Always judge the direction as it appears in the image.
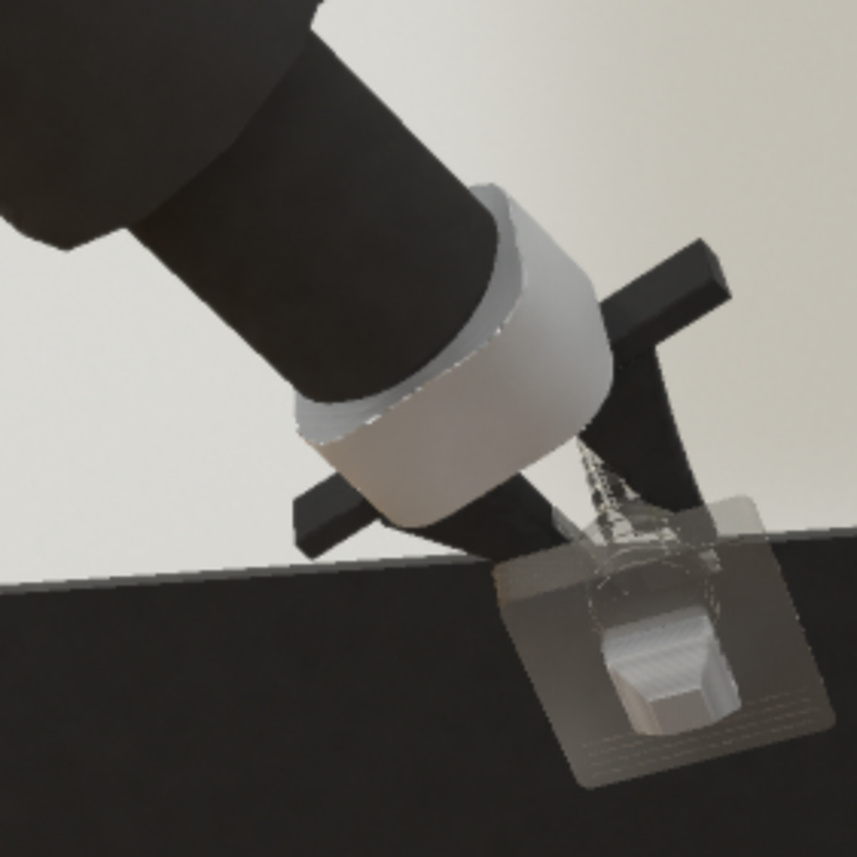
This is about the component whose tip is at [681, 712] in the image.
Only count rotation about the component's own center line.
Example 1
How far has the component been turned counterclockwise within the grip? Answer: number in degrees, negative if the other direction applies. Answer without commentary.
-19
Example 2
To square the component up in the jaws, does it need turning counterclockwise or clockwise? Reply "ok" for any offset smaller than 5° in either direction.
counterclockwise
